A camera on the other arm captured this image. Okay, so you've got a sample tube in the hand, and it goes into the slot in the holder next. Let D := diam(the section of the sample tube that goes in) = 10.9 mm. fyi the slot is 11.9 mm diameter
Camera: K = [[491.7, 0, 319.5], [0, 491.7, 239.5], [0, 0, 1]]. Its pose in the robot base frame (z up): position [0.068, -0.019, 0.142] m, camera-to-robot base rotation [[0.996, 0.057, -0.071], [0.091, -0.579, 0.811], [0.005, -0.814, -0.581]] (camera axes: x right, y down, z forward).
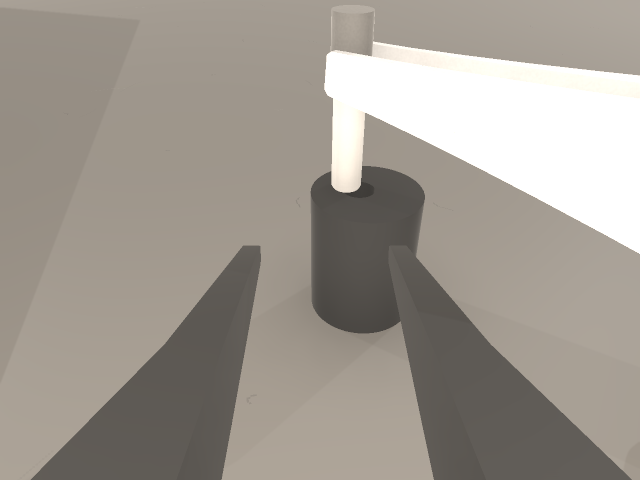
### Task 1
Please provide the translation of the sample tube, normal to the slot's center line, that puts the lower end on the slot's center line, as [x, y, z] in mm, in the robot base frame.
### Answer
[4.8, -2.0, 0.0]
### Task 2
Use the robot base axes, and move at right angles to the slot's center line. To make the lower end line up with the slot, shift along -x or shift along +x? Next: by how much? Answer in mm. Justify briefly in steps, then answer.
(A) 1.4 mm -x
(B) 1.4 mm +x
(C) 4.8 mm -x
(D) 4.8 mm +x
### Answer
Move right ≈ 4.8 mm, along [1.00, 0.01, 0.00]
Move farther from the camera ≈ -2.1 mm, along [-0.01, 1.00, 0.00]
x: 4.8 × 1.0 + -2.1 × -0.01 = 4.8 mm
=> D
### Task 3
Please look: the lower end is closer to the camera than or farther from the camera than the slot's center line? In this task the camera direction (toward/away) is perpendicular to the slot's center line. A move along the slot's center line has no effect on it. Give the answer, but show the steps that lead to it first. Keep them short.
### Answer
Lower end at [345, 185], slot at [358, 189]
Gap along the axis ≈ 0.1 mm
Pushed straight in, it lands at [345, 186]
Its miss has a component of 2.8 px farther from the camera
Scale that way ≈ 1.34 px/mm
Offset = 2.8 / 1.34 = 2.1 mm
=> farther
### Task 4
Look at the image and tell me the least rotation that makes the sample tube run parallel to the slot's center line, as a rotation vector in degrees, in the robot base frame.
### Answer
[0, 0, 0]
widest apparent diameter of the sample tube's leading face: 26 px
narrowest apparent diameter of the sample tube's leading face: 13 px
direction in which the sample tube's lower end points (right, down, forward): [-0.01, 0.81, 0.58]
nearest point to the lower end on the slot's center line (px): [358, 189]
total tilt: 0°
